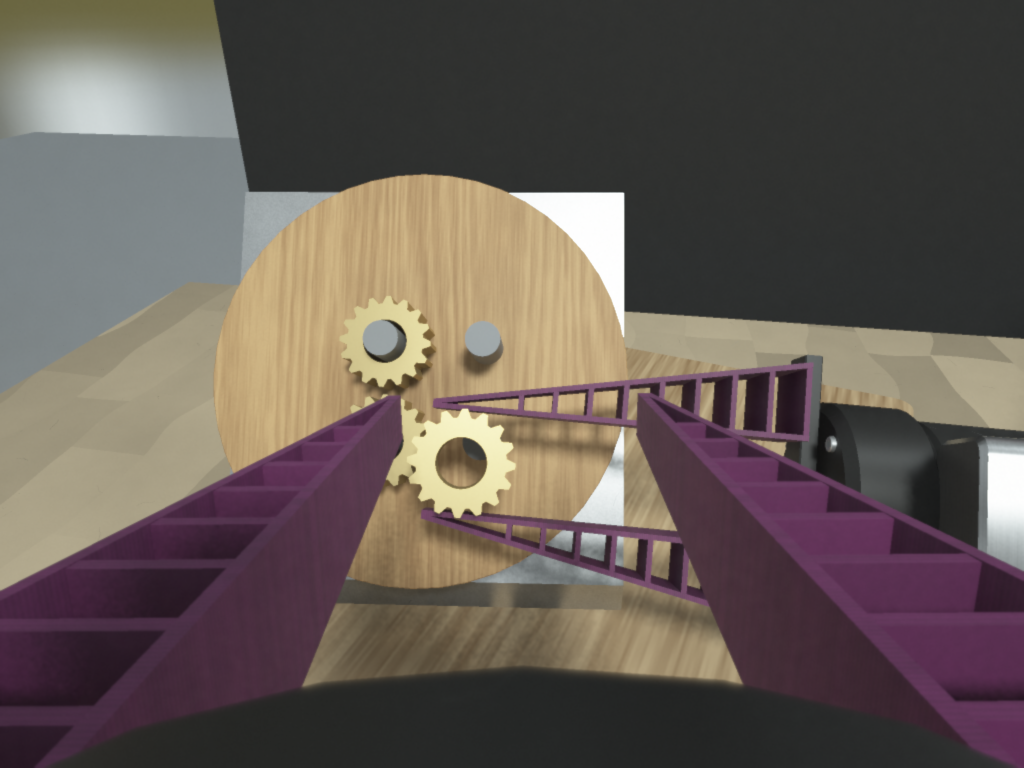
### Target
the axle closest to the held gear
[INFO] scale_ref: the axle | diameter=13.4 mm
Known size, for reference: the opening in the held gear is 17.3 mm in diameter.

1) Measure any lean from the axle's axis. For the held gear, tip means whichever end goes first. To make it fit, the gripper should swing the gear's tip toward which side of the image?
Right
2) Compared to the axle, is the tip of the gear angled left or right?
Left.
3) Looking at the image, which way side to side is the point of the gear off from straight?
Left
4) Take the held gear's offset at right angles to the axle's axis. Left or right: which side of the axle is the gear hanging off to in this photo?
left
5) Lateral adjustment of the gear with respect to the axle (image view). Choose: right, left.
Right
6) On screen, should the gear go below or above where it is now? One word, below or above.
above
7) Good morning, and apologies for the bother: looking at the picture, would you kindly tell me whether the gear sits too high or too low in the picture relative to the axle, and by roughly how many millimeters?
Too low, by 7.2 mm
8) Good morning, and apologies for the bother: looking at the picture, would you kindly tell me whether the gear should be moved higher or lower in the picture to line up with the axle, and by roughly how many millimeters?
Higher, by 7.2 mm
